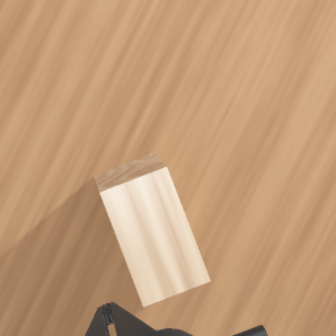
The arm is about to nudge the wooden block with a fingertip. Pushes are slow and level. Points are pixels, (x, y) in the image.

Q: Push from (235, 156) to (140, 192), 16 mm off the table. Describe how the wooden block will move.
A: It slides, and turns counterclockwise by about 35° (seen from above).
